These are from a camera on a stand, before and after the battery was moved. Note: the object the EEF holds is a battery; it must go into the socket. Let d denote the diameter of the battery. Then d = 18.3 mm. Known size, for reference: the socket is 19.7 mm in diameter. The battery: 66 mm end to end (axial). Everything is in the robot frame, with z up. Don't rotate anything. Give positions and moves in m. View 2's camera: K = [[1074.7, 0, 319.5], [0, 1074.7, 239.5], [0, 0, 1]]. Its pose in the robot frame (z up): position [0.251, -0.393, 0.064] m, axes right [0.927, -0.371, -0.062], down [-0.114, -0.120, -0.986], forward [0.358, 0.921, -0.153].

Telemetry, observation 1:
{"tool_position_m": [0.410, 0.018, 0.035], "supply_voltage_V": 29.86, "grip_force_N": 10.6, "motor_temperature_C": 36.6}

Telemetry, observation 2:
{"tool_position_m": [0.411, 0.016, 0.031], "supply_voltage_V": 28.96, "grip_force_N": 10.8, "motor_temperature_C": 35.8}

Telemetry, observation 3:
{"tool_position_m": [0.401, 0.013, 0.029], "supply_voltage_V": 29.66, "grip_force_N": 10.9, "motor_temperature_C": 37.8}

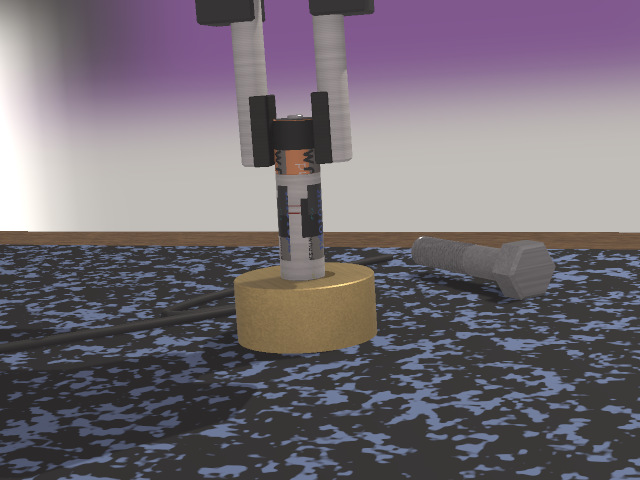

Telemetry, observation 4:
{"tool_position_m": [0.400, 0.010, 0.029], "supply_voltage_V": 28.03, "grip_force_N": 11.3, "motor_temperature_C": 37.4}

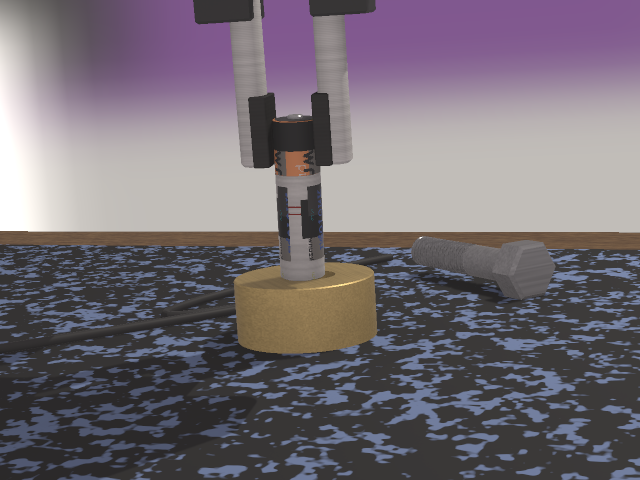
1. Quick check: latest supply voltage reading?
28.03 V
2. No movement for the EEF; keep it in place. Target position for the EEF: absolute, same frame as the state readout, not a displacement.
[0.400, 0.010, 0.029]
